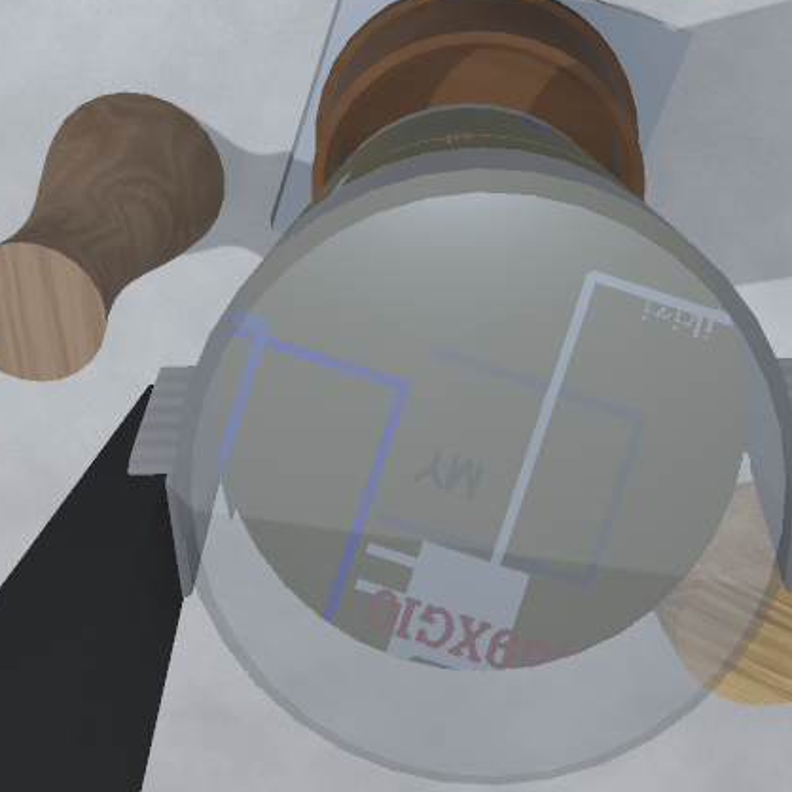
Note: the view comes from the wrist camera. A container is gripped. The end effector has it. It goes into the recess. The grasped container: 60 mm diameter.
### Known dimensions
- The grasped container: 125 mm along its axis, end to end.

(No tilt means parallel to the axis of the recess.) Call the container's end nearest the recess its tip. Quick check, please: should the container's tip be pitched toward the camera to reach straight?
Yes

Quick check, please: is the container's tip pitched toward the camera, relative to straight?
No

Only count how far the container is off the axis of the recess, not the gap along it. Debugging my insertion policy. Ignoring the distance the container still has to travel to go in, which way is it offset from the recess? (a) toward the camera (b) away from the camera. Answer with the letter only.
b

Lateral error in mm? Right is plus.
-2.1 mm

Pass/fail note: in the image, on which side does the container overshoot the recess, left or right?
Left

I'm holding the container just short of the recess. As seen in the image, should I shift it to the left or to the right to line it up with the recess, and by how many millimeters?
To the right, 2.1 mm
